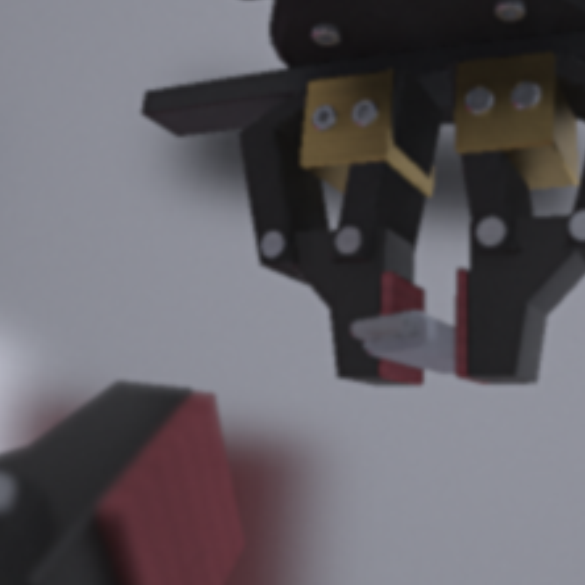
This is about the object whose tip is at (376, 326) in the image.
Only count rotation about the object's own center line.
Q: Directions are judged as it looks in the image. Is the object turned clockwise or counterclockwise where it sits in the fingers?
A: Counterclockwise

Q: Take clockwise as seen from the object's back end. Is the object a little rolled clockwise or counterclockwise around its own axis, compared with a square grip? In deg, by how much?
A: Clockwise, 7°

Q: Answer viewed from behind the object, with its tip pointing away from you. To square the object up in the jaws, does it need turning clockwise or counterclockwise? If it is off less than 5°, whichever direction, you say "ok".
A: Counterclockwise
